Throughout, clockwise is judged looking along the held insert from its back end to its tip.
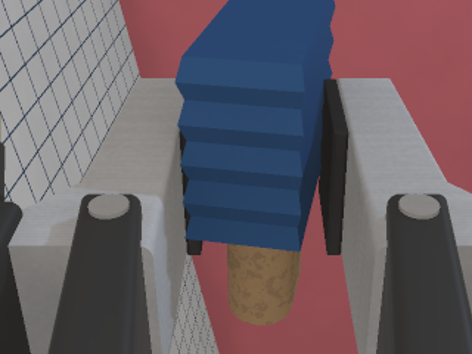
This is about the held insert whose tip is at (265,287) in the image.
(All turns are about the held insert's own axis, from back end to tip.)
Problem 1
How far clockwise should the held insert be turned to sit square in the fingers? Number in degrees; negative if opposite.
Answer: -11
